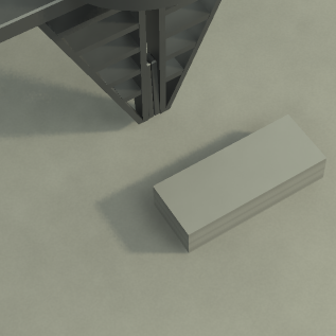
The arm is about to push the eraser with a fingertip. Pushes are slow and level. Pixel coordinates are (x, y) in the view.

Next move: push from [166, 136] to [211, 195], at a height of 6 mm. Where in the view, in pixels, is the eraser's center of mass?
[240, 181]

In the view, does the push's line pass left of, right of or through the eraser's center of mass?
Left of it

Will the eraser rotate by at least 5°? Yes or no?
Yes
